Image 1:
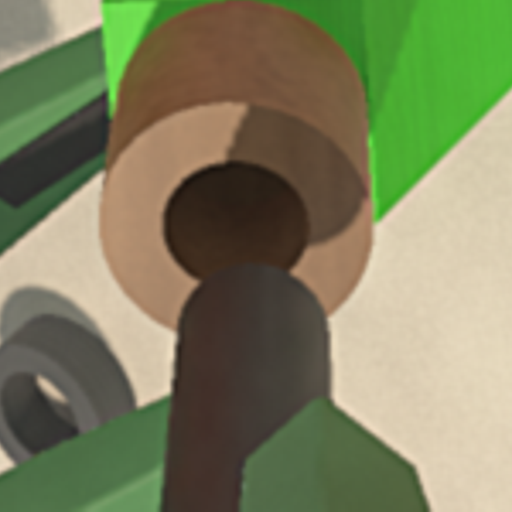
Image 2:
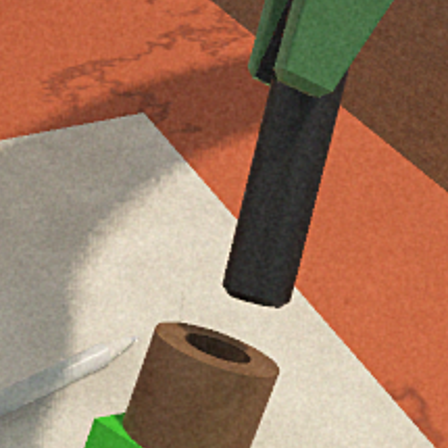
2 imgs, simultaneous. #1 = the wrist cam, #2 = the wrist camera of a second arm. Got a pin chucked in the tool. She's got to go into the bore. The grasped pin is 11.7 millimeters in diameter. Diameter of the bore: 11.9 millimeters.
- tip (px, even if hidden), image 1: (253, 328)
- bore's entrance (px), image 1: (235, 227)
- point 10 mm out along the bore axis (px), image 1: (232, 301)
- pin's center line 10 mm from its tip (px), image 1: (251, 396)
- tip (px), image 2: (254, 300)
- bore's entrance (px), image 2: (217, 348)
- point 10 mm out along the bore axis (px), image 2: (238, 292)
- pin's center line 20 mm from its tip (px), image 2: (283, 181)
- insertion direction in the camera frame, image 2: [-0.33, 0.92, 0.19]
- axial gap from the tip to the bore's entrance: 10 mm
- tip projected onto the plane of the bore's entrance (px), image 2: (234, 354)
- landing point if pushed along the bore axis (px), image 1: (255, 254)
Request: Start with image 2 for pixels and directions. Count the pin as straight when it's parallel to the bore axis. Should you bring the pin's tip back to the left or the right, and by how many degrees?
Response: The left, 6.4°
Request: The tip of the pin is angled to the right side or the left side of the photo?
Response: It is angled to the right side.
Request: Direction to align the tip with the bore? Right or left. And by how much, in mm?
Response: 3 mm left
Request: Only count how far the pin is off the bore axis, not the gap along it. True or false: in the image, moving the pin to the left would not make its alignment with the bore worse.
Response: True
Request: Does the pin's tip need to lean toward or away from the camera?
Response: It needs to lean away from the camera.
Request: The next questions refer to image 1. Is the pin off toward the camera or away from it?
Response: away
